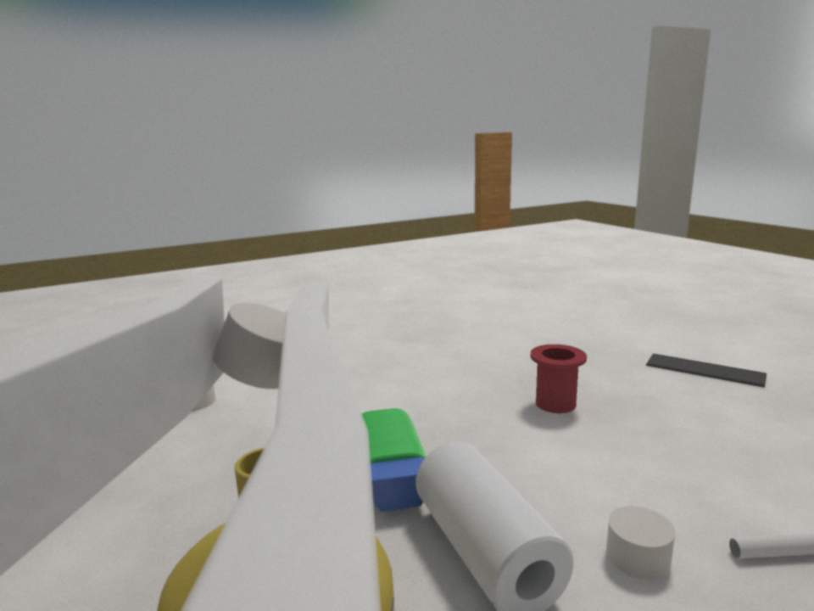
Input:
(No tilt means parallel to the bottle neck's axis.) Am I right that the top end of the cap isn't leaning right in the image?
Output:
No
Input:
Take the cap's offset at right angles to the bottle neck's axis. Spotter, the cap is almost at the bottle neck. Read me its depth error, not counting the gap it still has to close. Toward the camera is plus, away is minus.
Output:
+1.8 mm
